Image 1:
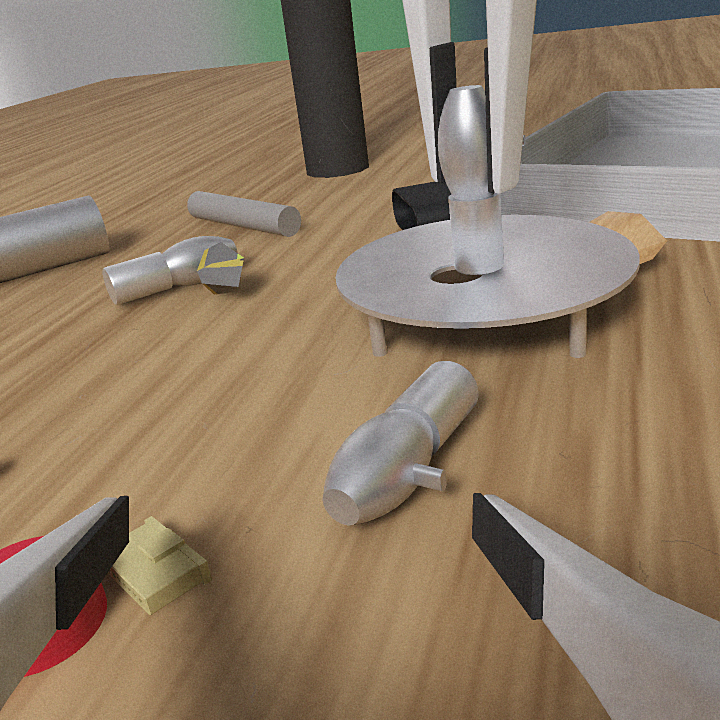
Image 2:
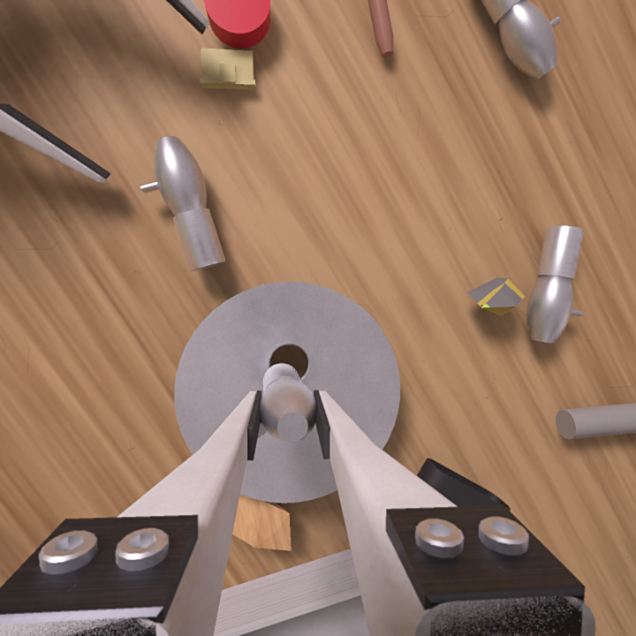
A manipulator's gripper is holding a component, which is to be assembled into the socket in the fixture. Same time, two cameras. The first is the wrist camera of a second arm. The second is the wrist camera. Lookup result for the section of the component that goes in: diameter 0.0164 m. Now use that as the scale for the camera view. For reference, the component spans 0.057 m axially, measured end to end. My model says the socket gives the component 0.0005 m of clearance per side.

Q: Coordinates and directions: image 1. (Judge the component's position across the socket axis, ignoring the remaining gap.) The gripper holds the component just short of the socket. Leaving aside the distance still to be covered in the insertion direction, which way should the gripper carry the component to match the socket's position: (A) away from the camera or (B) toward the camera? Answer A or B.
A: B
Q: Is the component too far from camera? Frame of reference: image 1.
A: Yes
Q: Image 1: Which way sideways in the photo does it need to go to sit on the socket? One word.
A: left
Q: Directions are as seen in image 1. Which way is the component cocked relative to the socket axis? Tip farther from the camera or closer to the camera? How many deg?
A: closer, 2°
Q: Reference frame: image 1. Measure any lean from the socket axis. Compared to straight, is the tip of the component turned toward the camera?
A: Yes
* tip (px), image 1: (479, 266)
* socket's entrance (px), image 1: (456, 273)
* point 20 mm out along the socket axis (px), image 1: (452, 214)
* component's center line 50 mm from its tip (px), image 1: (467, 112)
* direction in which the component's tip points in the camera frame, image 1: [0.14, 0.90, 0.41]
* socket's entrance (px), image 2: (289, 364)
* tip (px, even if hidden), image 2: (281, 381)
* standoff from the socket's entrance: 0.4 mm
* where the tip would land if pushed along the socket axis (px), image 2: (281, 380)
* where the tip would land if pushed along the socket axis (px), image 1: (479, 268)
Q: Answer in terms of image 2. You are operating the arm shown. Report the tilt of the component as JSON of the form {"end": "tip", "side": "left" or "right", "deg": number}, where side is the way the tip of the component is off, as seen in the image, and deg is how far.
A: {"end": "tip", "side": "left", "deg": 2}
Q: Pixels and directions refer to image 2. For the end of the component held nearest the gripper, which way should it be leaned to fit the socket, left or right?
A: left
